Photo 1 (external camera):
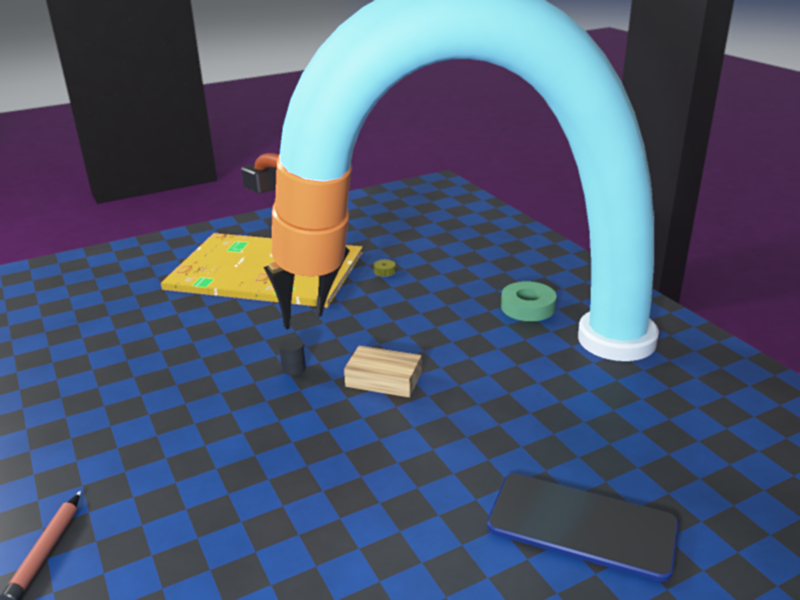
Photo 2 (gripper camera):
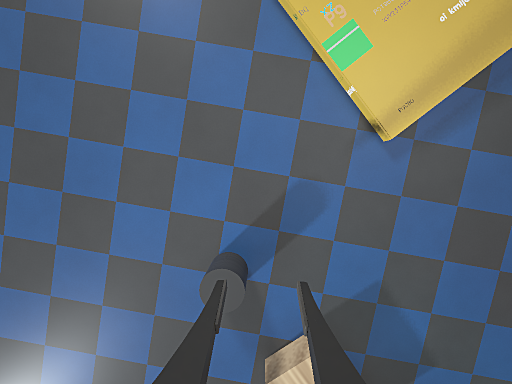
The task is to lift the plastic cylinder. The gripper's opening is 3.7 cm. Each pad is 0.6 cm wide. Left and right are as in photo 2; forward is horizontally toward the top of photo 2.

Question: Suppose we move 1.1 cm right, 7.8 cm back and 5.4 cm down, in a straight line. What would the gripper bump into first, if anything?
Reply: The plastic cylinder

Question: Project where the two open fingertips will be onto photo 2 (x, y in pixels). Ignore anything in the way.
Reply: [251, 354] and [301, 356]

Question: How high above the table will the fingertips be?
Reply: -0.6 cm

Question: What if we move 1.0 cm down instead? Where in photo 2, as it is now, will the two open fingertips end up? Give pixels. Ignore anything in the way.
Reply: [229, 276] and [294, 277]

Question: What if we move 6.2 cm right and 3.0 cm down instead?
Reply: [329, 265] and [388, 266]

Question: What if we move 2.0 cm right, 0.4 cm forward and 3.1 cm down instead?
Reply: [264, 258] and [322, 259]
